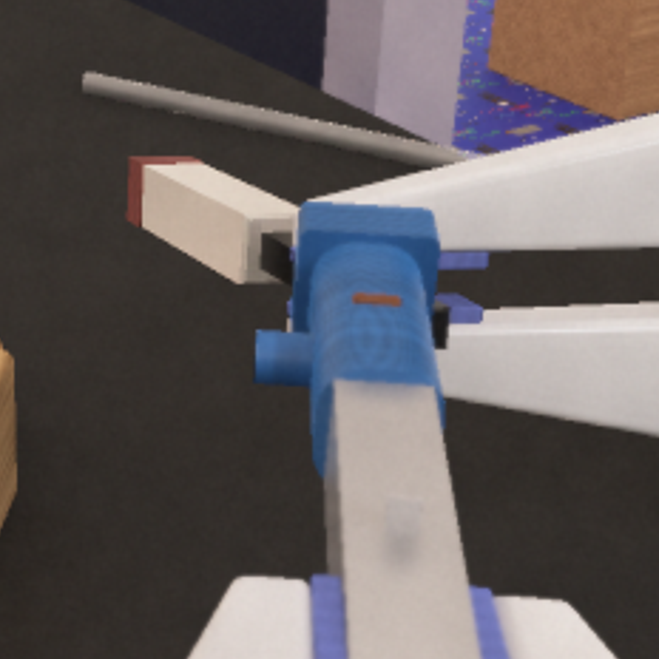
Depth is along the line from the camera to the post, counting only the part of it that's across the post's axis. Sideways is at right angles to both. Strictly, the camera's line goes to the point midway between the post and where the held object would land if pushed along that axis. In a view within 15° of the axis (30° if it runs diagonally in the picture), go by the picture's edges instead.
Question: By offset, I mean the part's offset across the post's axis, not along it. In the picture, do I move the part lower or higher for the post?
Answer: Move it lower in the picture.
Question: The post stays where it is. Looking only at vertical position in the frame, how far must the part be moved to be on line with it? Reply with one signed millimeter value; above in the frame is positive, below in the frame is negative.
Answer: -2.9 mm
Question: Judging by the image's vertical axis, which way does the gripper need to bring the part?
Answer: Down
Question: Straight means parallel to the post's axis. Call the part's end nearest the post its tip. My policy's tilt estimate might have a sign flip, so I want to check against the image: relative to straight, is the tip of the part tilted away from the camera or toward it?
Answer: The tip is tilted away from the camera.
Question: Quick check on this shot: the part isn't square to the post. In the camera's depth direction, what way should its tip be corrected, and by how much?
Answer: Toward the camera, 18°
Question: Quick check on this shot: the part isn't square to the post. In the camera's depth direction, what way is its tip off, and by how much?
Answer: Away from the camera, 18°
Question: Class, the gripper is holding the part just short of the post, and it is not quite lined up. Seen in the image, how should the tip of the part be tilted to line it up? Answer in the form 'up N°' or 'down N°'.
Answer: down 20°
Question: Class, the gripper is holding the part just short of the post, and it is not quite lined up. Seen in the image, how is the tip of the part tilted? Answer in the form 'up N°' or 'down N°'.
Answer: up 20°
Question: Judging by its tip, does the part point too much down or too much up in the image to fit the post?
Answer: up
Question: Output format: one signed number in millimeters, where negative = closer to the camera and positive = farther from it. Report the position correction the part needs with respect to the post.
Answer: 15.6
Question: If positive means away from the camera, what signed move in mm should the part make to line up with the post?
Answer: +15.6 mm
